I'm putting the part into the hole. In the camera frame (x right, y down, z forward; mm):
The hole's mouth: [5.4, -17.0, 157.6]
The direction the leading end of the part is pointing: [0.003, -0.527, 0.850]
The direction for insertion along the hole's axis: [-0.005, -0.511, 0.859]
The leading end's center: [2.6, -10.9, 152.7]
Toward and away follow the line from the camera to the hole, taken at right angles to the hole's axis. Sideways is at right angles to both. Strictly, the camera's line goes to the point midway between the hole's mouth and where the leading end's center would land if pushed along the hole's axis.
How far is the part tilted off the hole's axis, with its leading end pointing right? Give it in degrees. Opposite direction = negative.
1

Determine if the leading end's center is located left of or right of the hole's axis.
left

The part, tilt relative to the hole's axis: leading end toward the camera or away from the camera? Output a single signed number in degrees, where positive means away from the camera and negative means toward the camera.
-1

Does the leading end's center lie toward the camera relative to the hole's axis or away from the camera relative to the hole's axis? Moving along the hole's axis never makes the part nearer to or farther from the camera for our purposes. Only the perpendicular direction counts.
away
